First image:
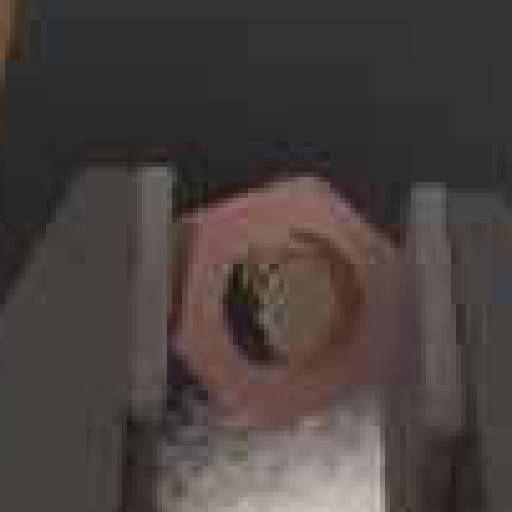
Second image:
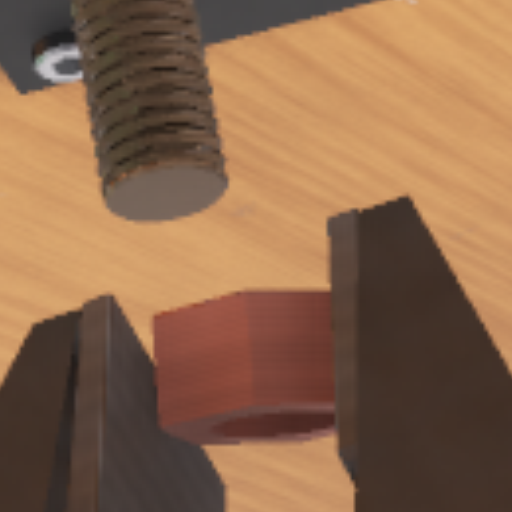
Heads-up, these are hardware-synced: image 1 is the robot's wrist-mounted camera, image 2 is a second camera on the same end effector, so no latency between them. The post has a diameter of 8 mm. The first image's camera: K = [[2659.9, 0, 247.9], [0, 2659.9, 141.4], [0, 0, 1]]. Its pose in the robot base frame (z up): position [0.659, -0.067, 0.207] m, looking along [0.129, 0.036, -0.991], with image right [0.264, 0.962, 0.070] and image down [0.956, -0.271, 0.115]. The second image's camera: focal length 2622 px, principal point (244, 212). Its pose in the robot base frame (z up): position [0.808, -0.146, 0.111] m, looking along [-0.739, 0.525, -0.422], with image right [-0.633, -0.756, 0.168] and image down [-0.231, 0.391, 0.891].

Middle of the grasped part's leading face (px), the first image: (266, 300)
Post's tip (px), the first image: (324, 312)
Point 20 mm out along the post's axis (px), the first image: (359, 375)
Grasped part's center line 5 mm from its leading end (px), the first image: (286, 303)
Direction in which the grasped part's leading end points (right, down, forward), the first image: [-0.22, 0.03, 0.97]
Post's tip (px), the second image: (166, 195)
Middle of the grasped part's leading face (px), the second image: (269, 312)
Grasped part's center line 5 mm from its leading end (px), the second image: (276, 394)
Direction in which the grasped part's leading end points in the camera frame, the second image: [-0.08, -0.97, 0.25]
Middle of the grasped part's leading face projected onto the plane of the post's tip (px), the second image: (245, 185)
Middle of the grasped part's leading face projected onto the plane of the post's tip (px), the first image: (256, 277)

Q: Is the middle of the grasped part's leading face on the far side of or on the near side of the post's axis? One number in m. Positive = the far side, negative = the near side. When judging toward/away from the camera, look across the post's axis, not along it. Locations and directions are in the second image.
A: 0.0006

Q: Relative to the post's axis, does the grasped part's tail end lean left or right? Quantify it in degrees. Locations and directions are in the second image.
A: 6 degrees left

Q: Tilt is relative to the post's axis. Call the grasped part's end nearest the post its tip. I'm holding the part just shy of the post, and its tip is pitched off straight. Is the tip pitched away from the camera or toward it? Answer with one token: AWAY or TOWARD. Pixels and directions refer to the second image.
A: TOWARD

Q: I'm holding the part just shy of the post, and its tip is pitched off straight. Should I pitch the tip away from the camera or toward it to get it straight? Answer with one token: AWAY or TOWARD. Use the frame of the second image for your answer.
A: AWAY

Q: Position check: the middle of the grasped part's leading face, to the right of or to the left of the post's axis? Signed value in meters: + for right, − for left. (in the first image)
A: -0.0043

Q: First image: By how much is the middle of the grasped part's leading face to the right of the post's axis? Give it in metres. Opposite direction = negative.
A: -0.0043
